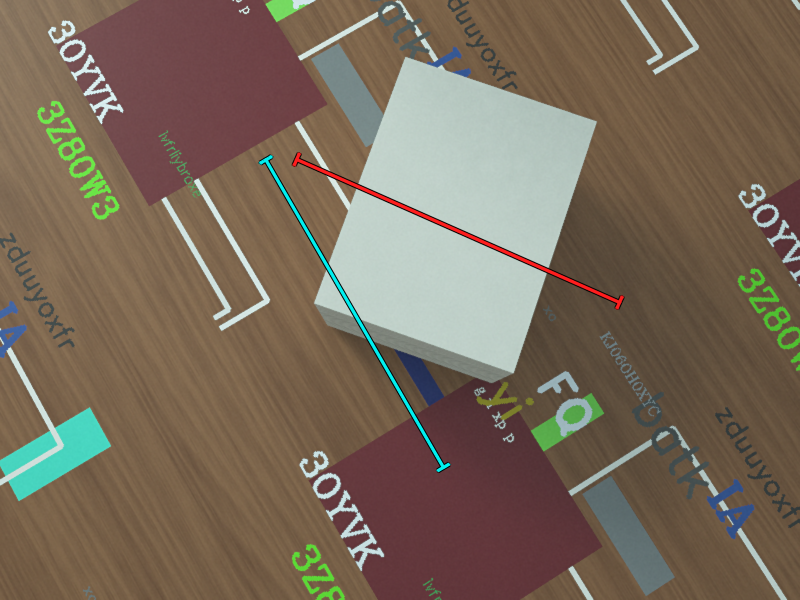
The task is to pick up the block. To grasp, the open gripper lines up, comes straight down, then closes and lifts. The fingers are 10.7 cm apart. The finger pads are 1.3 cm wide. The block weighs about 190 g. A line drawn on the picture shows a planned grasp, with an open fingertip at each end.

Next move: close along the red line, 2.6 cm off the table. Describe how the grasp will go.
It's held firmly, and lifts cleanly.
